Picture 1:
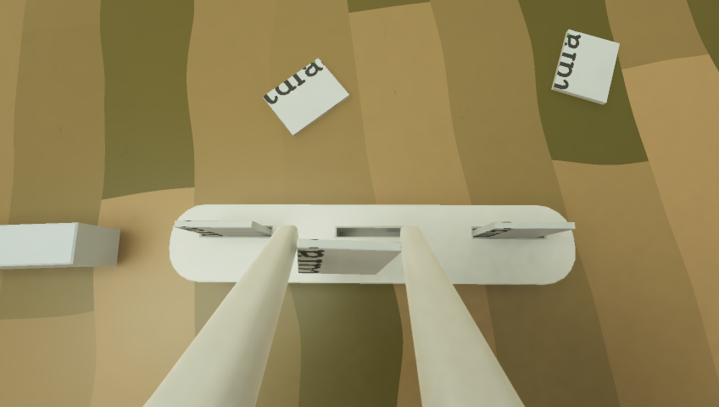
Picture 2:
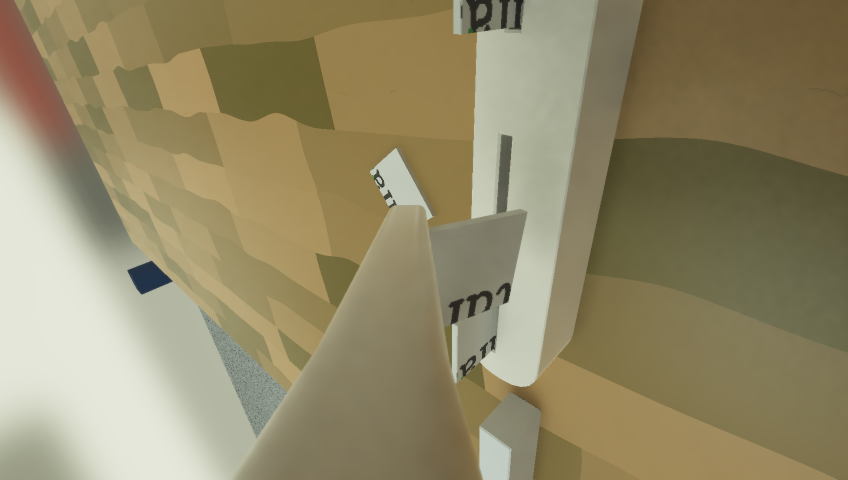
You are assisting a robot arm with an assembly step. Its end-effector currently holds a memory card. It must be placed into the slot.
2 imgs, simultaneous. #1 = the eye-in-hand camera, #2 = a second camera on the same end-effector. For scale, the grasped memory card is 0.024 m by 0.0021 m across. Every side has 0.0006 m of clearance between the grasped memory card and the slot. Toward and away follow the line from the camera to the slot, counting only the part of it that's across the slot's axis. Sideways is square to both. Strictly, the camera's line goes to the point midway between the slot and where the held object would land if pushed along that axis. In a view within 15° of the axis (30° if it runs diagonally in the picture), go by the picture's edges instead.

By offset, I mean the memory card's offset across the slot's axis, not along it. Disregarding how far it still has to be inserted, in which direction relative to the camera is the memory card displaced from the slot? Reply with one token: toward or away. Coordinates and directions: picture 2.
toward
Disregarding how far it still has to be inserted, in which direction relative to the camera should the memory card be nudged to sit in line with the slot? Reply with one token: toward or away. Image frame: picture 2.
away
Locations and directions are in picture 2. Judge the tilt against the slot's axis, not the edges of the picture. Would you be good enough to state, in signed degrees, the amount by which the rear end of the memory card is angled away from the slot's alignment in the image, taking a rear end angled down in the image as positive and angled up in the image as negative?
-14°
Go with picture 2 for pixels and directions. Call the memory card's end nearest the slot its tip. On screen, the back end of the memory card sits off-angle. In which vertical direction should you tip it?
Down
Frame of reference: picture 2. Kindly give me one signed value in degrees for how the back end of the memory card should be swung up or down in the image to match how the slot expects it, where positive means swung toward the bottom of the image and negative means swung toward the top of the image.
+14°
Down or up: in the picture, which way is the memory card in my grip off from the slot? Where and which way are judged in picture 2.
down
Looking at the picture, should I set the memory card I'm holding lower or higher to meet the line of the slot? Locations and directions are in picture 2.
higher
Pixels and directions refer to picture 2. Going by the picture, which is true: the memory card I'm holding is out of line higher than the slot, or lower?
lower
